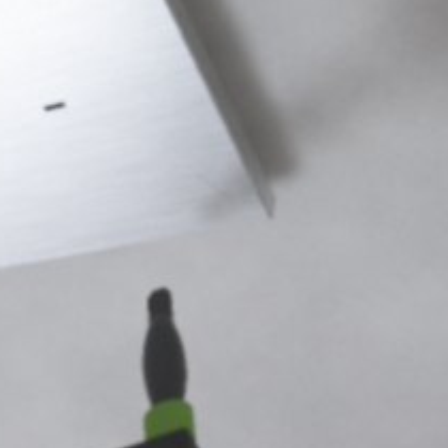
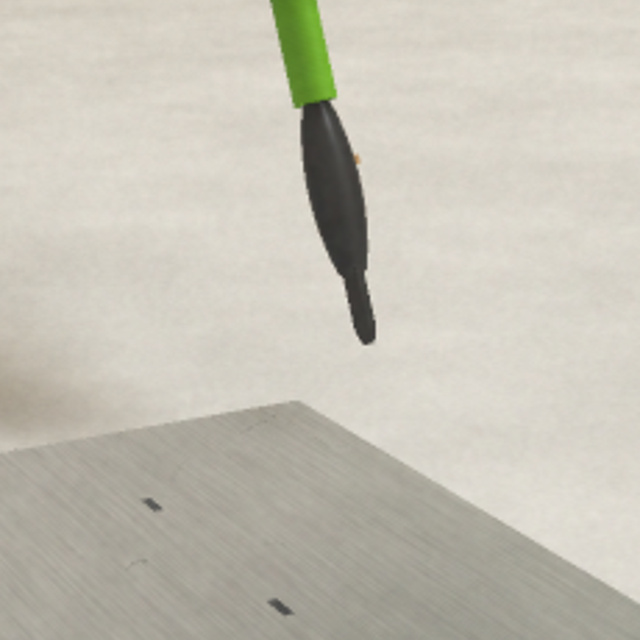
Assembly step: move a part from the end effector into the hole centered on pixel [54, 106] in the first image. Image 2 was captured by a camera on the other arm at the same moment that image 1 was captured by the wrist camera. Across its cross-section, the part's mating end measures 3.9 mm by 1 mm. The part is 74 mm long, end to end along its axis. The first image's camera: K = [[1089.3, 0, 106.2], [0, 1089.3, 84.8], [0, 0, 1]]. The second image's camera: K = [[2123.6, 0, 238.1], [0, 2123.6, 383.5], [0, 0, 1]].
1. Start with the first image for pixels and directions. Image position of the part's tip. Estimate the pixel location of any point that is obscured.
[158, 289]

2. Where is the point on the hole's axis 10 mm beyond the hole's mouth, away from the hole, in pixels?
[36, 145]

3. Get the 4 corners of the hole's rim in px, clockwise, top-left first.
[41, 106], [63, 101], [67, 106], [45, 112]

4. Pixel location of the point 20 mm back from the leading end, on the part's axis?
[164, 372]

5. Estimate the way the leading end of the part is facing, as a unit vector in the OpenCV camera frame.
[0.00, -0.43, 0.90]

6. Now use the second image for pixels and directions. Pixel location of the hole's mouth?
[152, 504]

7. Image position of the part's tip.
[368, 344]

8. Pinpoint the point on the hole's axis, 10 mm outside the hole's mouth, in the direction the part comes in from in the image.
[147, 418]

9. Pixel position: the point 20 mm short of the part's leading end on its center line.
[331, 176]

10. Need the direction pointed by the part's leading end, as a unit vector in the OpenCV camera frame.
[0.22, 0.97, 0.06]

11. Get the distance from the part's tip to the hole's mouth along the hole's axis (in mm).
12

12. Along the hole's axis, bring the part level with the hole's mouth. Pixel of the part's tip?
[370, 438]

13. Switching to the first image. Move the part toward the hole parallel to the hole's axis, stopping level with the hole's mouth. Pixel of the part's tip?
[172, 240]

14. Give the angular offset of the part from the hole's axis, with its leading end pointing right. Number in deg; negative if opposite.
-10

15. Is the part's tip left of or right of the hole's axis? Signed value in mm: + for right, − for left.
+26

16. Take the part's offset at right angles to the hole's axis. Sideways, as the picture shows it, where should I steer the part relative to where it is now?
Further left

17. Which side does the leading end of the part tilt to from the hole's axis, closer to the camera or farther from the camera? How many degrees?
14° farther

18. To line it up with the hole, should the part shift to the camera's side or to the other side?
the camera's side

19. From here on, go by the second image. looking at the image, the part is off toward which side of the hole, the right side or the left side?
the right side

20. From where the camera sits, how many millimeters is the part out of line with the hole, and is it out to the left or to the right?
25 mm, to the right

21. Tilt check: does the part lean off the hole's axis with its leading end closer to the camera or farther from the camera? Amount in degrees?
14° closer

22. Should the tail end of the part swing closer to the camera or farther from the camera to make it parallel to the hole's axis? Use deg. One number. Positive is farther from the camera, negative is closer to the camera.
-14
